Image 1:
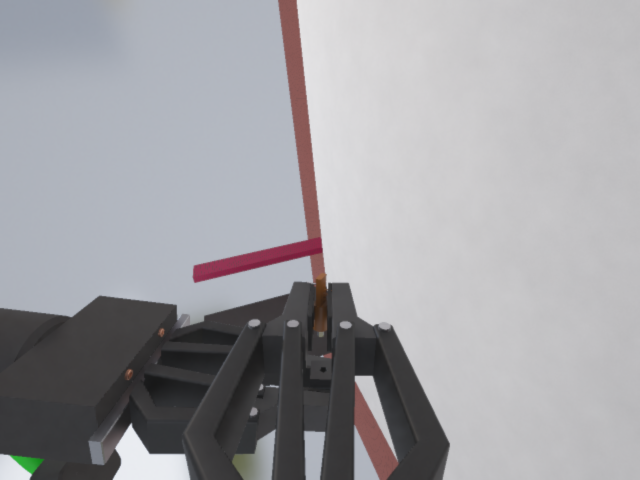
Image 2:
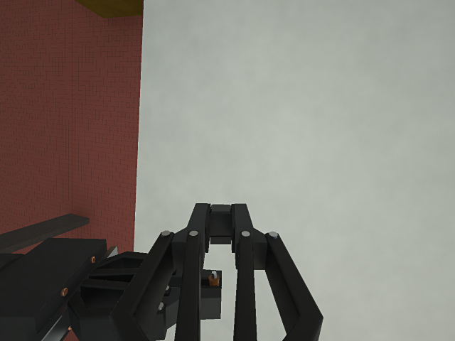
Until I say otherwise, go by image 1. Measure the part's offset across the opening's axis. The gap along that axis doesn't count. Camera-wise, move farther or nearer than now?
Farther

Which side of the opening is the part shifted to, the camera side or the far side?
The camera side, 4.7 mm.

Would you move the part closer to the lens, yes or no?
No

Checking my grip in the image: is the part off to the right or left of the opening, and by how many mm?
Left, 1.6 mm

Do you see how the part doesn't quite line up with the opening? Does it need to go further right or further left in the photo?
It needs to go further right.

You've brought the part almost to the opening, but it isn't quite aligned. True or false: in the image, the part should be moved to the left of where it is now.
False
